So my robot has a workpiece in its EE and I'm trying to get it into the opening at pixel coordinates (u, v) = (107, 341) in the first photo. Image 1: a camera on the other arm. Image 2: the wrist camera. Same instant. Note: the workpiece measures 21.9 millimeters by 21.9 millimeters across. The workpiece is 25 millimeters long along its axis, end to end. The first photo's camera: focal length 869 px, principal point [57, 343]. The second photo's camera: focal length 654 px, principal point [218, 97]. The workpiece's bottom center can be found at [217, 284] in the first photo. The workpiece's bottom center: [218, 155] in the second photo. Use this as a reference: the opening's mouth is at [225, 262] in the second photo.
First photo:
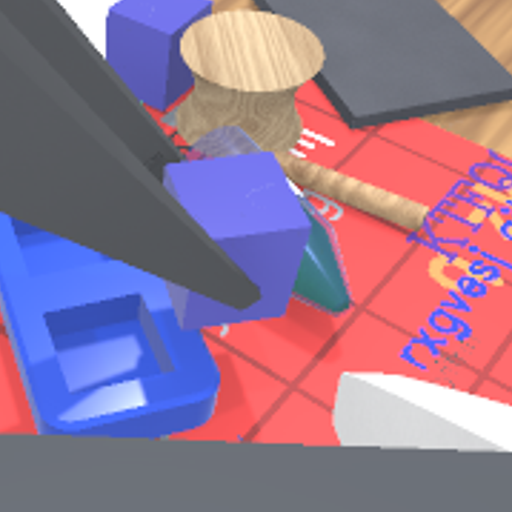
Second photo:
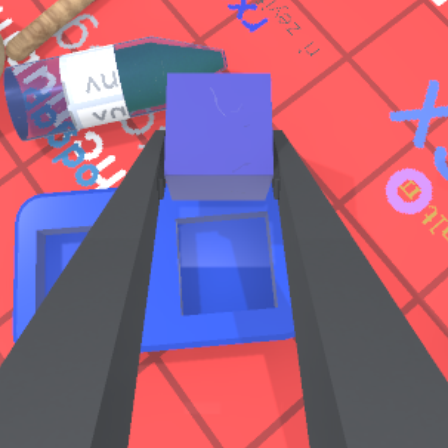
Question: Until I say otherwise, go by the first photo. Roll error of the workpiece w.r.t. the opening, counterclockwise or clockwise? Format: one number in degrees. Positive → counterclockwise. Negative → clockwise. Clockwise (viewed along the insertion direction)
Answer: -5
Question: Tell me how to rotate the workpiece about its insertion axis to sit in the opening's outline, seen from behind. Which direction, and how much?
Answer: Counterclockwise, 5 degrees
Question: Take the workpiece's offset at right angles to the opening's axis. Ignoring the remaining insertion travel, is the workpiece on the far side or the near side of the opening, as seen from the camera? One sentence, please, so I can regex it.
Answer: It is on the far side.
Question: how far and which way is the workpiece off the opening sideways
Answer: 22.0 mm right
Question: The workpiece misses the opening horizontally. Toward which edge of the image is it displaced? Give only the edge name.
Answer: right
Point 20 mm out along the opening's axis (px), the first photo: [110, 278]
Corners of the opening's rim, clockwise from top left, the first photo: [42, 313], [140, 292], [175, 370], [70, 394]
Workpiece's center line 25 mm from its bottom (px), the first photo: [235, 195]
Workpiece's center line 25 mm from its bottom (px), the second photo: [218, 123]
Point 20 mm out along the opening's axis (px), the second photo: [226, 252]
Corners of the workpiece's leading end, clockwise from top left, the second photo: [174, 112], [262, 112], [265, 200], [172, 200]
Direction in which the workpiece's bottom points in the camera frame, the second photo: [0.00, 0.35, 0.94]
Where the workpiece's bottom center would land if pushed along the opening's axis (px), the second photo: [218, 166]
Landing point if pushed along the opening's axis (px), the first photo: [210, 319]
